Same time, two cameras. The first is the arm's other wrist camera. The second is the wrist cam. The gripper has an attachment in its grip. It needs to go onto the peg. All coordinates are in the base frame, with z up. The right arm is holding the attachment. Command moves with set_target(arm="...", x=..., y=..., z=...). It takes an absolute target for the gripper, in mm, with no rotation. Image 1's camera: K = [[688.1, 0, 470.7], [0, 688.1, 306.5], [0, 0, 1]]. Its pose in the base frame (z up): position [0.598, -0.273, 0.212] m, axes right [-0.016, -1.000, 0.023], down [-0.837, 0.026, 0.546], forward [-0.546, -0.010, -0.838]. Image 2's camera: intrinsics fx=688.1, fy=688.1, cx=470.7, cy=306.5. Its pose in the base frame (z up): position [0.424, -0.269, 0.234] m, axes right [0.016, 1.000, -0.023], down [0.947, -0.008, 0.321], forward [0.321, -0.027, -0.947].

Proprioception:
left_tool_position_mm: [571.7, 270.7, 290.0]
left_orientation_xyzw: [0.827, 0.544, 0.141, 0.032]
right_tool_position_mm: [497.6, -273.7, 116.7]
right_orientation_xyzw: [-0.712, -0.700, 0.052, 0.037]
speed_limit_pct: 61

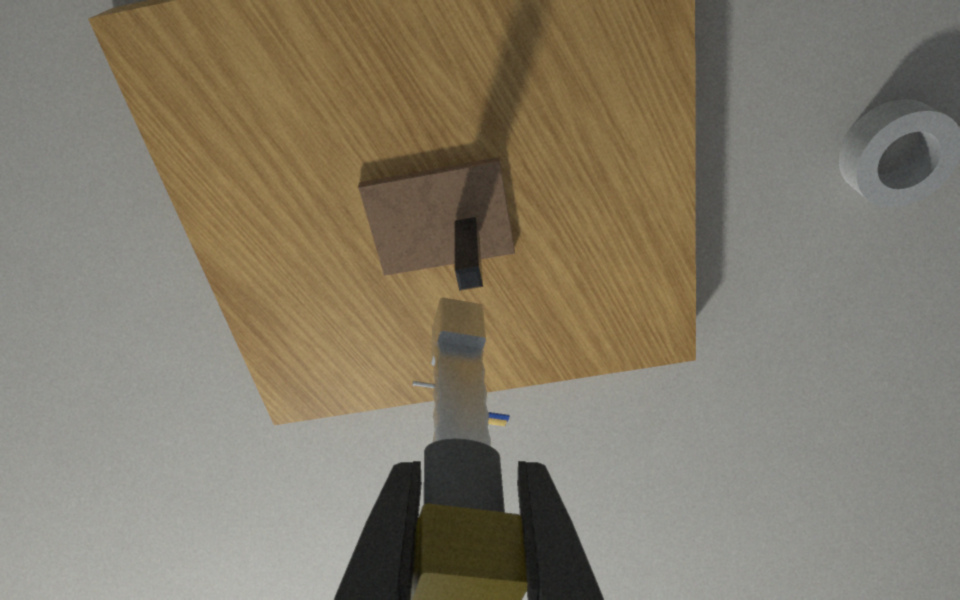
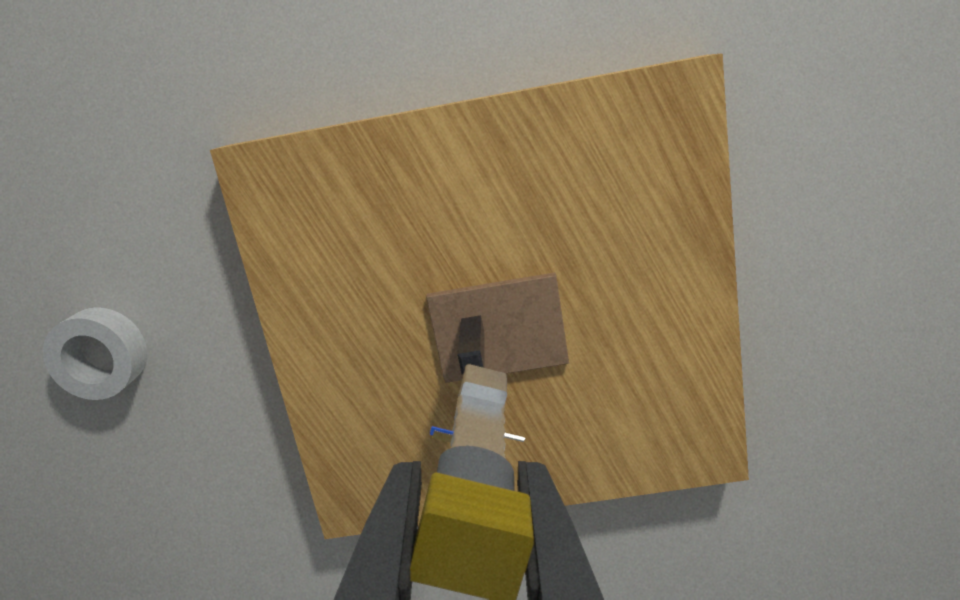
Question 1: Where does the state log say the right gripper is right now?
[497.6, -273.7, 116.7]
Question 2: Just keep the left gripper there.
set_target(arm="left", x=571.7, y=270.7, z=290.0)
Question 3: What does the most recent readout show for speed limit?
61%
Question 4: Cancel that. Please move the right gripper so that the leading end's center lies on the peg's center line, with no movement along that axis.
set_target(arm="right", x=498.2, y=-277.0, z=116.7)
